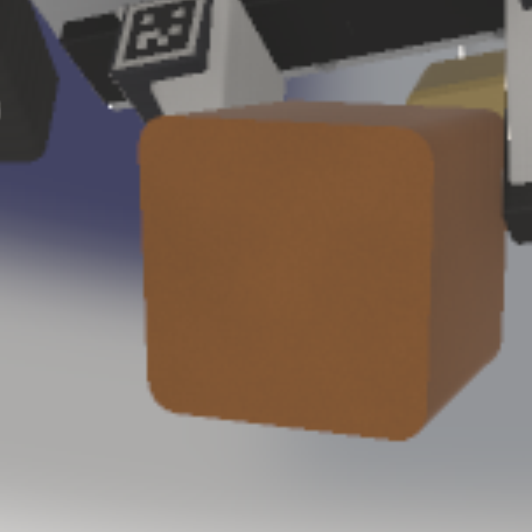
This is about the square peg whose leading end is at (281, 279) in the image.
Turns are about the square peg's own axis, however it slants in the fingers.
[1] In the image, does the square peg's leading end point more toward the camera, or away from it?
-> Toward
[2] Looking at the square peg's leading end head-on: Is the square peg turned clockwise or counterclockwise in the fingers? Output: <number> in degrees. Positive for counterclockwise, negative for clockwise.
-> -12
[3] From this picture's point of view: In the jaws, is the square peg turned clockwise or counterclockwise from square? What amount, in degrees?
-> Clockwise, 12°
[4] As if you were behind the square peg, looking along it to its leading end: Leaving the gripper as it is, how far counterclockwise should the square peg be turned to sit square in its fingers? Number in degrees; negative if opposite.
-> -12
